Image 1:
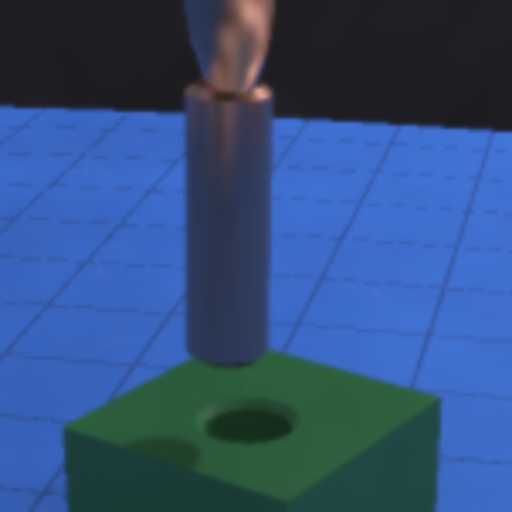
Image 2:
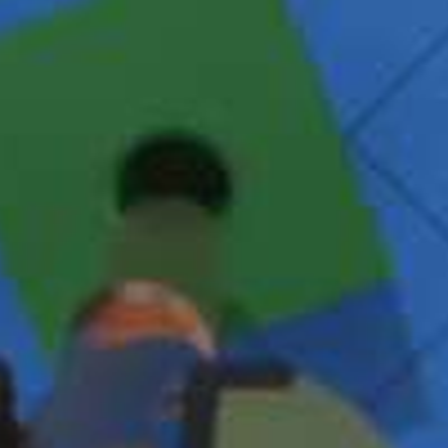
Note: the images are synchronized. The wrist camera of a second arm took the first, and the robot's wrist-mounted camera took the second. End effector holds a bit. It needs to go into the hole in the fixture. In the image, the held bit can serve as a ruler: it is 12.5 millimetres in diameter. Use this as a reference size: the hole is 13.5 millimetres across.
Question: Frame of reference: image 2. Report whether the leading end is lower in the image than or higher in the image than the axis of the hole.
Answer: Lower
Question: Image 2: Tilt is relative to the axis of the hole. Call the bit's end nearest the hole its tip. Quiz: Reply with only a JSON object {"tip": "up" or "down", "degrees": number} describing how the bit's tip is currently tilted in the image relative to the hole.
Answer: {"tip": "down", "degrees": 2}
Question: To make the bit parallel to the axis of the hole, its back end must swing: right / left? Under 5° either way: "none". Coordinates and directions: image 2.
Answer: none
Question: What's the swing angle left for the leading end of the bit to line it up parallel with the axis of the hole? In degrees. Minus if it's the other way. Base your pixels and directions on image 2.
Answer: 0
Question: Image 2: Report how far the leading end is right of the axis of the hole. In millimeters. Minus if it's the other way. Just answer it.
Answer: 0
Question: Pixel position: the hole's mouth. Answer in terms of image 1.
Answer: [247, 419]
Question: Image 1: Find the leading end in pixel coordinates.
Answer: [227, 355]
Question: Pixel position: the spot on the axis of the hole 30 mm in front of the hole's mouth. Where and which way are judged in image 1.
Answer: [246, 233]
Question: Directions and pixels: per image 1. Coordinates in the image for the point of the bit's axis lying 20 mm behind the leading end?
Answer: [228, 227]
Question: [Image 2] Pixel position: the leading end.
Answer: [167, 251]
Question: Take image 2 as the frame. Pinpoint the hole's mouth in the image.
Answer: [172, 196]
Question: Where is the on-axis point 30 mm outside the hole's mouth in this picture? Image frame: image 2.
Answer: [154, 261]
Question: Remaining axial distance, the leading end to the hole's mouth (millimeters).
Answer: 12 mm
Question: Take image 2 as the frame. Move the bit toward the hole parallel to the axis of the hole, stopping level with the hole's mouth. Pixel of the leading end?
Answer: [173, 226]
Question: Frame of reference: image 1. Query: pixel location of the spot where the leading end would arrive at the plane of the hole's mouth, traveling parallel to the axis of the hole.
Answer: [227, 425]
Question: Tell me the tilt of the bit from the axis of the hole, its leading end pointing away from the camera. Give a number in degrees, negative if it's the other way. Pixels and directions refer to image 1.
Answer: -1
